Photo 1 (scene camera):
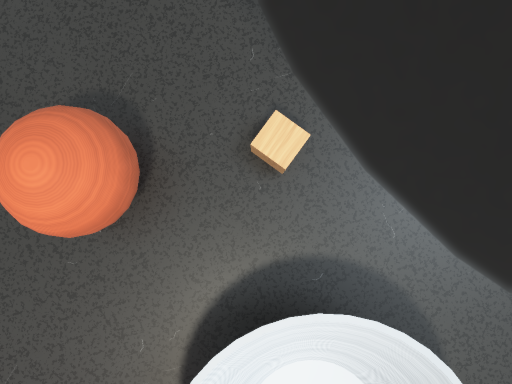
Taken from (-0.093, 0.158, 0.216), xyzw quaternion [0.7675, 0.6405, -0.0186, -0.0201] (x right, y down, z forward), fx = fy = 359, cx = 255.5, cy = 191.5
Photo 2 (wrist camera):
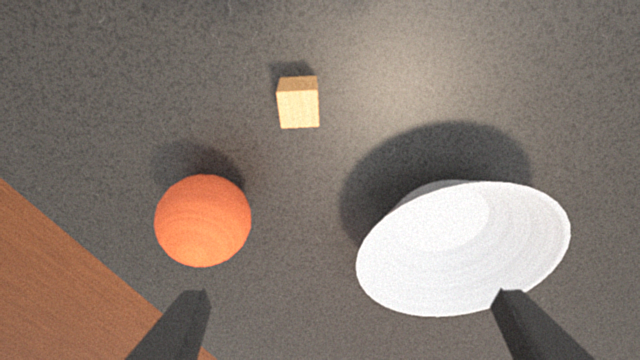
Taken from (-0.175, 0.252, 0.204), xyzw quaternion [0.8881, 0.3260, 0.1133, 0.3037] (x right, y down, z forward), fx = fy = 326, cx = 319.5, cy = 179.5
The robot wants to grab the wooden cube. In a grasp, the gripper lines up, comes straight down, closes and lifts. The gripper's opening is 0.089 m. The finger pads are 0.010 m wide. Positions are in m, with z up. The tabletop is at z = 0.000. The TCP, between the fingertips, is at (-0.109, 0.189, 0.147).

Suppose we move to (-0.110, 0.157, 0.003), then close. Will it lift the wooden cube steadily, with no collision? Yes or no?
No
